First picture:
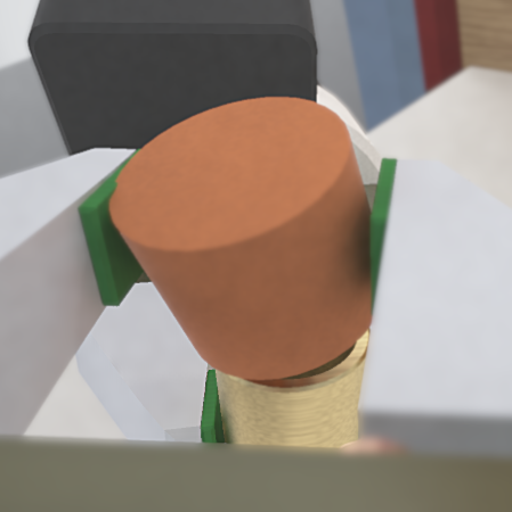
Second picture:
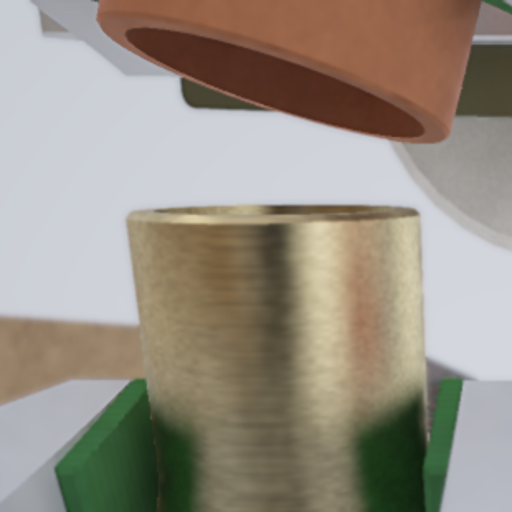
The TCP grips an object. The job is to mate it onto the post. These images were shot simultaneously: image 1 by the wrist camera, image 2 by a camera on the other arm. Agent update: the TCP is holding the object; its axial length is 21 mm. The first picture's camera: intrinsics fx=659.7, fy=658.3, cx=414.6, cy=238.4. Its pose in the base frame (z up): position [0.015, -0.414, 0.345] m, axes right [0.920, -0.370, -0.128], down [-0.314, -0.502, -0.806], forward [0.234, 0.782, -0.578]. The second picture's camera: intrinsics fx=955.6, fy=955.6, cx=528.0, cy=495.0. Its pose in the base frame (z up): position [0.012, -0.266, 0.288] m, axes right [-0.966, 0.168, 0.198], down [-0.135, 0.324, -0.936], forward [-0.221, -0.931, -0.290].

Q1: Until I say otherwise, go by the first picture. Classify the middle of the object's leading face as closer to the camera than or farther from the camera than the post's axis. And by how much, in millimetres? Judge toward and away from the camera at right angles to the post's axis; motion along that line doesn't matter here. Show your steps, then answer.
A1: The first picture: leading end at (288, 295), post at (293, 334)
The second picture: leading end at (281, 88), post at (277, 209)
Let g be the gap along the axis, d the offset away from the first picture's camera, and s the offset to the right in the first picture
s ≈ -0.4 mm
In the first picture it looks 5.0 mm out along the axis: 0.77 g + 0.64 d = 5.0
In the second picture it looks 8.7 mm out along the axis: 1.0 g - 0.04 d + 0.01 s = 8.7
Solving: g = 8.6 mm, d = -2.5 mm
=> closer, 2.5 mm
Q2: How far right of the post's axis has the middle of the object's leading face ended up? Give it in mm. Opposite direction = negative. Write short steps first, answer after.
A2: Leading end at (288, 295), post at (293, 334)
Gap along the axis ≈ 8.6 mm
Pushed straight on, it lands at (291, 346)
Its miss has a component of 2.7 px left
Scale that way ≈ 7.48 px/mm
Offset = 2.7 / 7.48 = 0.4 mm
=> -0.4
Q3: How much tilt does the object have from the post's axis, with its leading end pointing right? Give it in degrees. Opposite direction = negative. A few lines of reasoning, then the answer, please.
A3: Leading end at (288, 295)
20 mm back along its center line: (234, 173)
If it were straight, that would be at (281, 151)
The difference has a component of 47.2 px left
At about 9.36 px/mm, that's 47.2 / 9.36 = 5.0 mm
Its tail end leans asin(5.0 / 20) = 14° that way, so its leading end points right
=> +14
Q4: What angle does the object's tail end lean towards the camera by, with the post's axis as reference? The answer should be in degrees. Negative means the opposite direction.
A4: +10
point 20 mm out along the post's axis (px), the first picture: (287, 207)
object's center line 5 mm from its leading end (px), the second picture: (296, 19)
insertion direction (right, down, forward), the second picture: [0.00, 0.94, 0.33]
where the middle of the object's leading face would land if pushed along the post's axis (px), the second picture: (291, 207)
